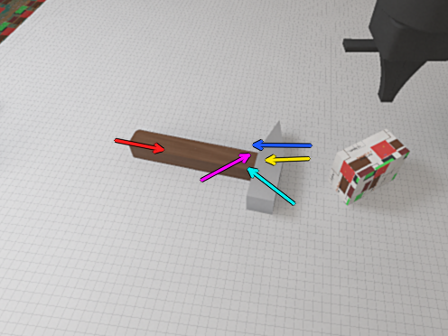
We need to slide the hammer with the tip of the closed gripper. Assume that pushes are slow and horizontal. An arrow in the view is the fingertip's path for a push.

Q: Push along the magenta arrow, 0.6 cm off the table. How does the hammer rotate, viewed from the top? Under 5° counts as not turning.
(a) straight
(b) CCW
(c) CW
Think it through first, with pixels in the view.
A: The push goes from (201, 180) to (248, 155).
In the view, it goes mostly right.
The center of mass is at (262, 169). Projected to the push's height, it's at (261, 173).
The push's line passes above the center of mass.
Pushing right, above the center of mass, turns it clockwise.
Answer: c
